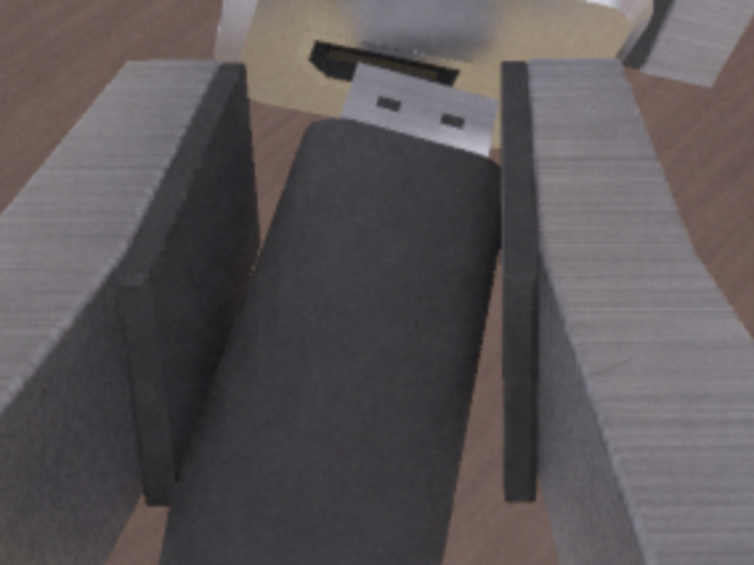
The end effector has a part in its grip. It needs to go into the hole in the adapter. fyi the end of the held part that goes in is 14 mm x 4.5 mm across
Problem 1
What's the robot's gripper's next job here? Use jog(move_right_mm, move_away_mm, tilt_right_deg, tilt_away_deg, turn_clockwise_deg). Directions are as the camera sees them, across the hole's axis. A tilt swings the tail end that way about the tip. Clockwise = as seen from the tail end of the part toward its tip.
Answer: jog(-4.3, 0.2, 10, 4, 7)
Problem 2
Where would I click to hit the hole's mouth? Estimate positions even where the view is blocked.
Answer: (382, 71)
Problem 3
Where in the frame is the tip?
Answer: (425, 94)
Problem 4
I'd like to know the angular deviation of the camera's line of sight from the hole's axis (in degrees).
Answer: 51 deg
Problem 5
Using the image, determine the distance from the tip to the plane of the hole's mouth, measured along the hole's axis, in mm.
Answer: 2.9 mm
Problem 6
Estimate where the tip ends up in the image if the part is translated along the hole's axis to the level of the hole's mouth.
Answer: (426, 71)
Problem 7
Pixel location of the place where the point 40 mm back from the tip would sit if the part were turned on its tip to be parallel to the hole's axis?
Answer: (411, 525)
